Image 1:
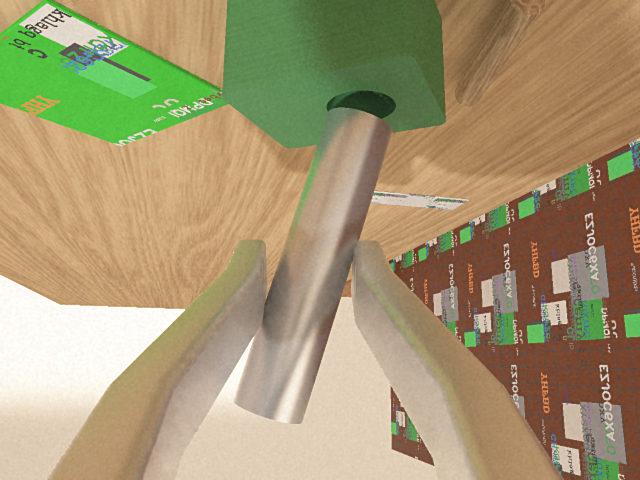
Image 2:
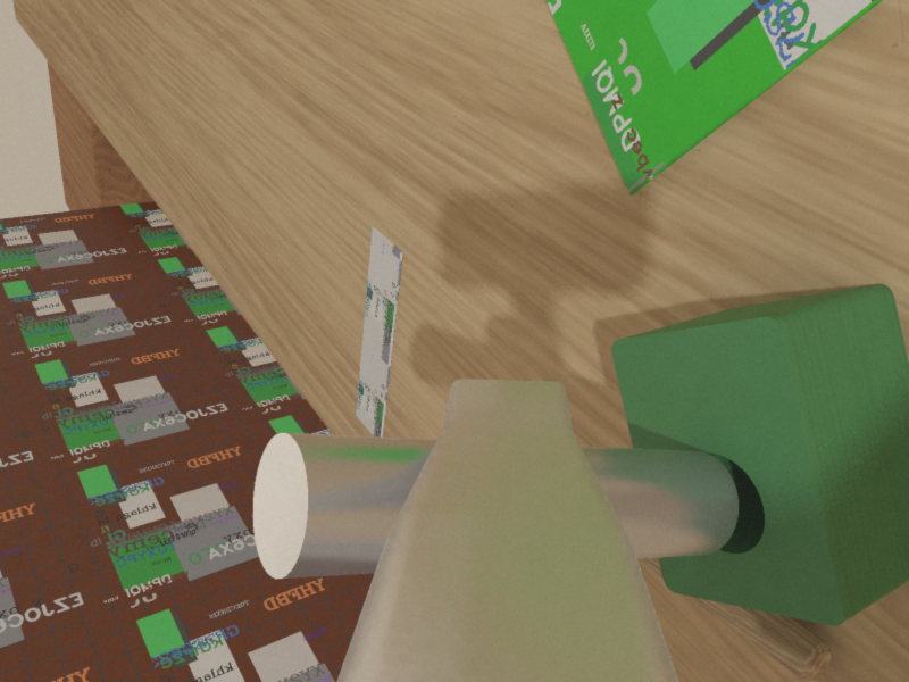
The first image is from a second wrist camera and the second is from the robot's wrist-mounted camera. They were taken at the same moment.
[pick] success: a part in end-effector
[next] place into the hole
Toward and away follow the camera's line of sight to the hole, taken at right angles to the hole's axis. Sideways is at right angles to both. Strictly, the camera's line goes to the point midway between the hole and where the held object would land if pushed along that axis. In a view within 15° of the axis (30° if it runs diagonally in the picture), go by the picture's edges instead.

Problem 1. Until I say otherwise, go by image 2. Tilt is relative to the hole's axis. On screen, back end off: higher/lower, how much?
Higher, 15°
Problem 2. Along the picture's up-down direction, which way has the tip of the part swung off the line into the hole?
Downward
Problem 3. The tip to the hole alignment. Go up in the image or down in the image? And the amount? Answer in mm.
2.5 mm down
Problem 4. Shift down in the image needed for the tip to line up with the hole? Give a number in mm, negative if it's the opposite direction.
2.5
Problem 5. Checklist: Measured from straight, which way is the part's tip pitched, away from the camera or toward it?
The tip is pitched 9° away from the camera.
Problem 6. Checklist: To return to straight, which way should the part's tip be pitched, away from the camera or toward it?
The tip should be pitched 9° toward the camera.
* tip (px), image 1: (359, 123)
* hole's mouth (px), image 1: (361, 107)
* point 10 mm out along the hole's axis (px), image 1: (361, 132)
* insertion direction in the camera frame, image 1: [0.01, -0.98, 0.22]
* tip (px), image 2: (695, 502)
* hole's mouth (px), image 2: (720, 503)
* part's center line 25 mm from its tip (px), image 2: (621, 502)
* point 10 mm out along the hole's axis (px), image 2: (692, 516)
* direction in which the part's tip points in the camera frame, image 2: [0.84, 0.10, 0.54]
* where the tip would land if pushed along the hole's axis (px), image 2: (709, 496)
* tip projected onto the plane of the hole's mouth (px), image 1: (359, 111)
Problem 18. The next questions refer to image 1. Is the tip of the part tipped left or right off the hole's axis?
right
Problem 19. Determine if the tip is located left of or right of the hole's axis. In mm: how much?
0.5 mm left
